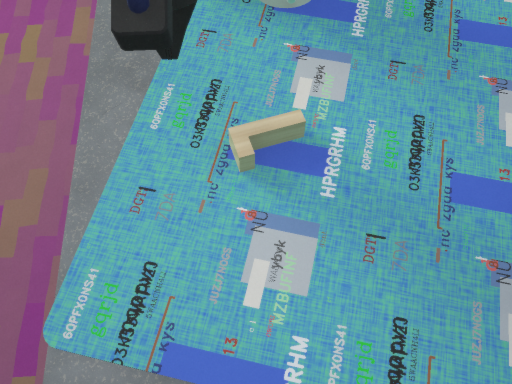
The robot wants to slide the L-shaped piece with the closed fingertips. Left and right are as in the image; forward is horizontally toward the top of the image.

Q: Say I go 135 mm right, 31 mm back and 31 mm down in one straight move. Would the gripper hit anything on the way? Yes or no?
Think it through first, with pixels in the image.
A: Path of the gripper's tip: (170, 54) to (323, 104)
Height above the table: 73 mm to 42 mm
Nothing is in the way.
Answer: No
